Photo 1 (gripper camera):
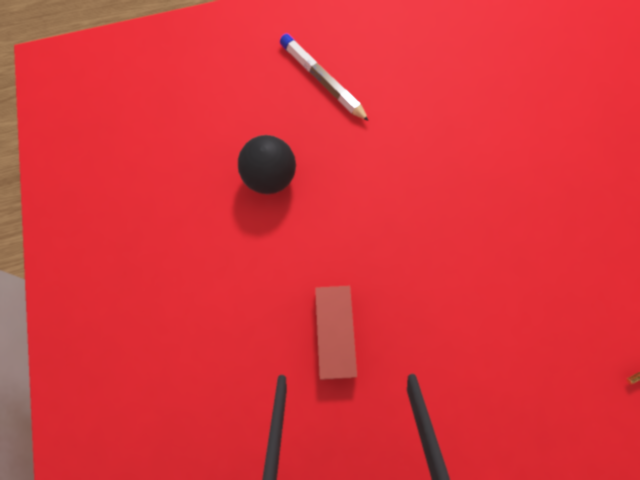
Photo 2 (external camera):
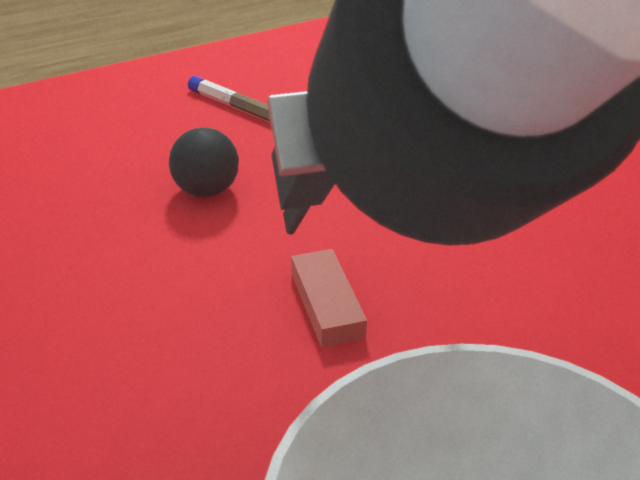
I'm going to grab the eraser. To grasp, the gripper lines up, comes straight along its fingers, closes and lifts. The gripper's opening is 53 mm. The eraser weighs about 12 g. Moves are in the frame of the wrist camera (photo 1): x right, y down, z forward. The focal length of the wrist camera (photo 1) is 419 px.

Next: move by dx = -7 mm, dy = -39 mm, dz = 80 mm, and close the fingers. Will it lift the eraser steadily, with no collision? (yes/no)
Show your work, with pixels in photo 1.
Open fingertips: [286, 278] and [370, 278]
Their height above the table: 19 mm
Way in: clear.
Between the pads: nothing. They close 4 mm to the side of it.
Answer: no

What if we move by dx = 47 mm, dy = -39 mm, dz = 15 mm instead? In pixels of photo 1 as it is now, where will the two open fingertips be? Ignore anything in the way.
[387, 290] and [498, 289]

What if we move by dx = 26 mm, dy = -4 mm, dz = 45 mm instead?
[340, 347] and [436, 346]

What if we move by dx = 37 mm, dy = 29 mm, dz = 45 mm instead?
[360, 407] and [457, 406]

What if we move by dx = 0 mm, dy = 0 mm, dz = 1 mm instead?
[287, 382] and [406, 381]
